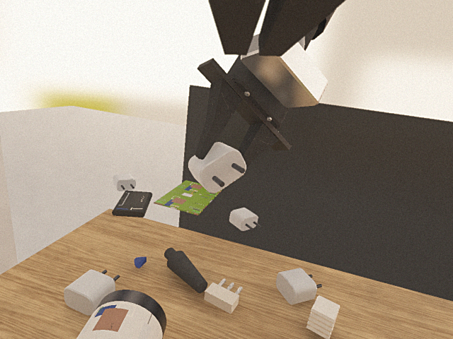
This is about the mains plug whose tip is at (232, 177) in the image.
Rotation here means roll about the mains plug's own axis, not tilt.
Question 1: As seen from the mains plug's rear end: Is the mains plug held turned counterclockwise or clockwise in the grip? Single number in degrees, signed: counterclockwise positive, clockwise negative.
19
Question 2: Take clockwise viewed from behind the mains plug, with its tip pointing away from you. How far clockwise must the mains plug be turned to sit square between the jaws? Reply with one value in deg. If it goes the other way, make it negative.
19
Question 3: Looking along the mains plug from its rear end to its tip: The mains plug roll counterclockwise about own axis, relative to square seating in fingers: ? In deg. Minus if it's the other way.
19
